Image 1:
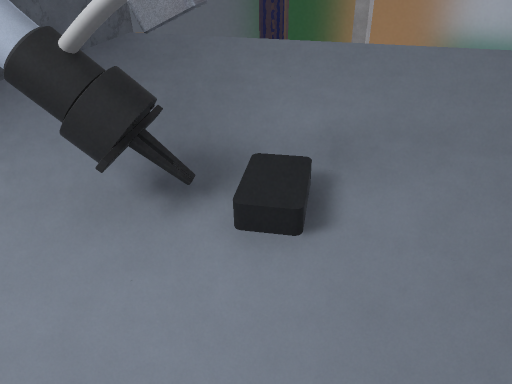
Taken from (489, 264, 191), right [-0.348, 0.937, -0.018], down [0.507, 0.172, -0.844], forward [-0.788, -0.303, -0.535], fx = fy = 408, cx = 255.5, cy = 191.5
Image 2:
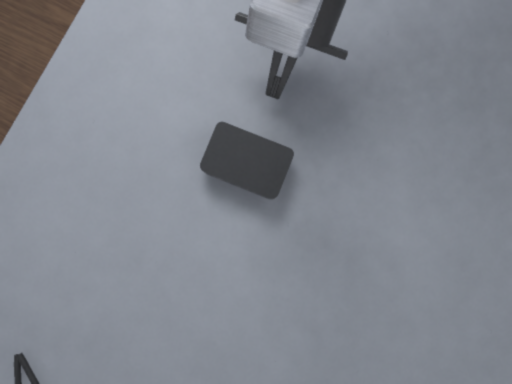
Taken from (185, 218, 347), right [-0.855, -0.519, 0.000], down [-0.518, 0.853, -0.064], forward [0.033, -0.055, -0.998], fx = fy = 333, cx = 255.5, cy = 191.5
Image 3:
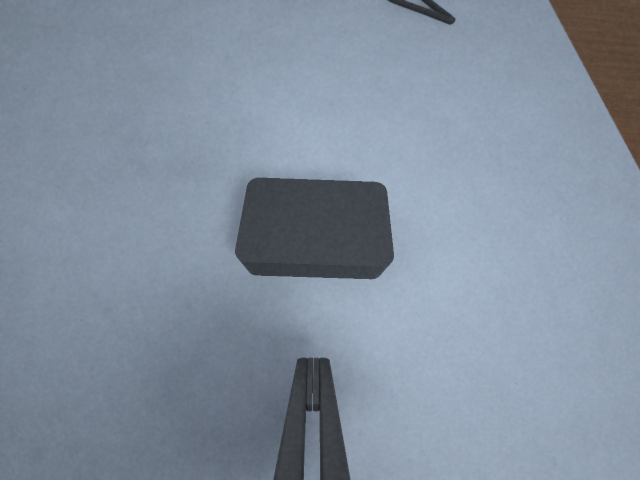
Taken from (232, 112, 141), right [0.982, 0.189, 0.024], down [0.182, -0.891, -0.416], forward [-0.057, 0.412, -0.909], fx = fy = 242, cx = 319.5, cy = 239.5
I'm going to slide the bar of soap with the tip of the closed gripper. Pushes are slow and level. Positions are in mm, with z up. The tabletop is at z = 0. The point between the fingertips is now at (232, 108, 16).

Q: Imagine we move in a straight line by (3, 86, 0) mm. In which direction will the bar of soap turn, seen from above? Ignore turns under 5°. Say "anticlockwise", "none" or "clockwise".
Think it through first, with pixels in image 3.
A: The push goes from (313, 360) to (346, 206).
In image 3, it goes mostly up.
The center of mass is at (315, 228).
The push's line passes right of the center of mass.
Pushing up, right of the center of mass, turns it counterclockwise.
Answer: anticlockwise

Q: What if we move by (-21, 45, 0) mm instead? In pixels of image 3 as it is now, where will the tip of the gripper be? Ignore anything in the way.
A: (292, 262)

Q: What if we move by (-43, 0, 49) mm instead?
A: (168, 335)

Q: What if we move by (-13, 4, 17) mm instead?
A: (284, 343)

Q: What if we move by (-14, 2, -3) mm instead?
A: (286, 350)

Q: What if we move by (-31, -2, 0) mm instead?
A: (247, 350)
